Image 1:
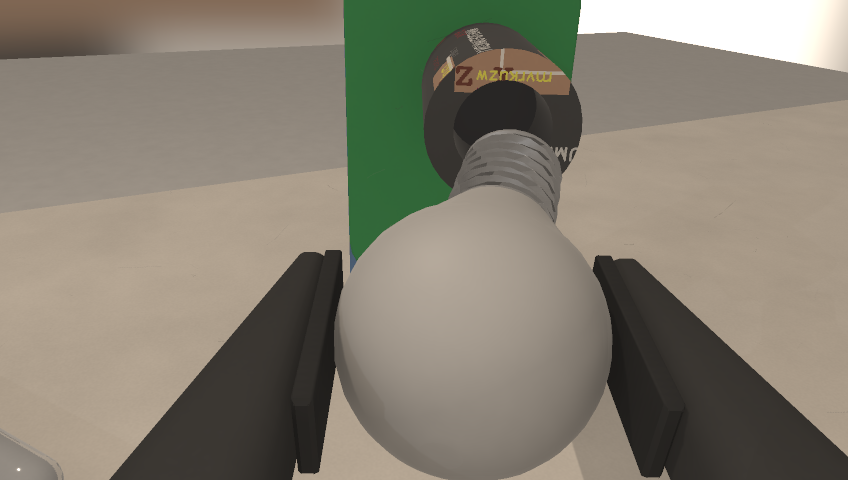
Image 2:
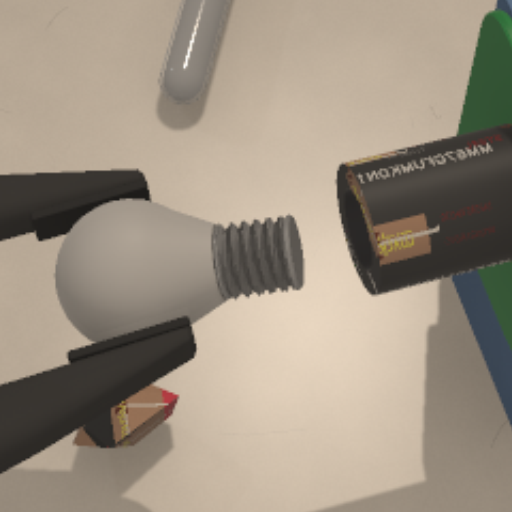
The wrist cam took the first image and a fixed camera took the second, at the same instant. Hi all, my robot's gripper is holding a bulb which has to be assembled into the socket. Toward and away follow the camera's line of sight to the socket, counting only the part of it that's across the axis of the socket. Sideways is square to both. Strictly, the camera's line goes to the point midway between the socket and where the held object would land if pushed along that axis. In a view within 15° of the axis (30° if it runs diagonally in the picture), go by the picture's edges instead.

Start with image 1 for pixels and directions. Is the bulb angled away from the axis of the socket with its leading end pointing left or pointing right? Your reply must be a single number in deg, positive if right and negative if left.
20
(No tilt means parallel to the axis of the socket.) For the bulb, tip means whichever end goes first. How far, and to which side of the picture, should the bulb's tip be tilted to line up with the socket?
20° to the left
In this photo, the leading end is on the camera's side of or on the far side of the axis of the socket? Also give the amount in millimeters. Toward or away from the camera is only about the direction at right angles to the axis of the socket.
3 mm to the far side
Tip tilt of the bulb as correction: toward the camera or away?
As correction, the tip should be tilted 7° away from the camera.
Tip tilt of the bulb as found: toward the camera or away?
As found, the tip is tilted 7° toward the camera.
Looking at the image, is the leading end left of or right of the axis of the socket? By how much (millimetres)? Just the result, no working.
1 mm left
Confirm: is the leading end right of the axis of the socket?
no
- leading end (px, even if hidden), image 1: [511, 170]
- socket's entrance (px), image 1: [502, 130]
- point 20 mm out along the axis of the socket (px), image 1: [519, 165]
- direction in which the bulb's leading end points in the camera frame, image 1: [0.24, -0.63, 0.74]
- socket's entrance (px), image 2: [358, 229]
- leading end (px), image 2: [296, 251]
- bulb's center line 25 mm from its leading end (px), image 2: [185, 267]
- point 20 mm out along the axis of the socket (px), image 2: [269, 251]
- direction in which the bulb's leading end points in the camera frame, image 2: [0.97, -0.15, -0.17]
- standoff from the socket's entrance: 14 mm
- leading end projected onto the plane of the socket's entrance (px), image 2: [356, 236]
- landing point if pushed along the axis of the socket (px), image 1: [501, 146]
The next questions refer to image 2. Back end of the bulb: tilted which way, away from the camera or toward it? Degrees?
Away from the camera, 20°
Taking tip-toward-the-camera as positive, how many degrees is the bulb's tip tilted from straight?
20 degrees
